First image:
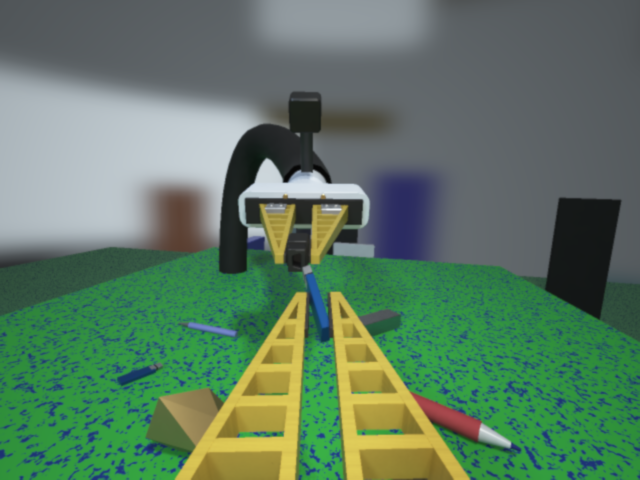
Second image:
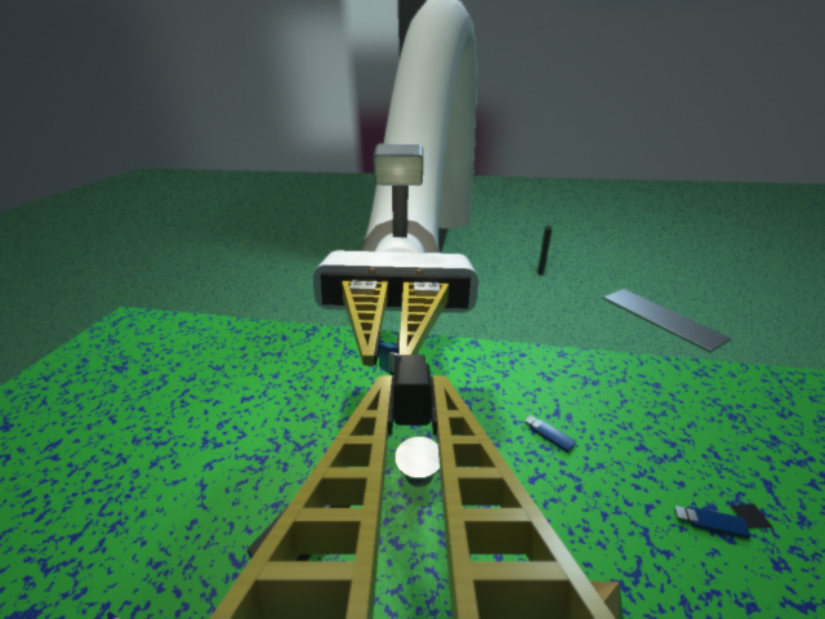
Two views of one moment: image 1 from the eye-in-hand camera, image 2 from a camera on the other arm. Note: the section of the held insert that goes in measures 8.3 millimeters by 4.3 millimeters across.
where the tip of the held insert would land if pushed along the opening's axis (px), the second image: [398, 373]
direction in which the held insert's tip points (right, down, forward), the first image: [-0.26, -0.65, 0.71]
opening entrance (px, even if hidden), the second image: [412, 369]
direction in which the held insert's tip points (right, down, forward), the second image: [0.25, -0.02, -0.97]
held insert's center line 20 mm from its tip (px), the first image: [315, 300]
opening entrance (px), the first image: [296, 261]
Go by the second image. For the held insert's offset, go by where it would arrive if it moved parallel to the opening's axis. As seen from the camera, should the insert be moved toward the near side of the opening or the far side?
near
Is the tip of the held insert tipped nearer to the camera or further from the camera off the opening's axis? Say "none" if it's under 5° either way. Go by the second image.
nearer
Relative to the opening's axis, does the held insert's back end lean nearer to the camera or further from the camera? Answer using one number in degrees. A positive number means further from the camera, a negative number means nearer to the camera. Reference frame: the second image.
23
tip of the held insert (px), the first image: [306, 270]
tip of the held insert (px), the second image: [399, 363]
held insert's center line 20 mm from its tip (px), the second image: [389, 358]
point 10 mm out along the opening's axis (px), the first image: [295, 269]
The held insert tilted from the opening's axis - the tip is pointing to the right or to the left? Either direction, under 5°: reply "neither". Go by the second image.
right
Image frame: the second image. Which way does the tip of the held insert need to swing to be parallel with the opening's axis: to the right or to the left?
left
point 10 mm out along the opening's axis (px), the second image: [412, 357]
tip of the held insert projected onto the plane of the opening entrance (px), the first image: [306, 264]
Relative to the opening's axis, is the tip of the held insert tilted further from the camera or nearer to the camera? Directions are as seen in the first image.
nearer
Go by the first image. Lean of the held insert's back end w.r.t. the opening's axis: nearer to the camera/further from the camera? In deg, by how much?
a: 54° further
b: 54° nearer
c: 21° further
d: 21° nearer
c
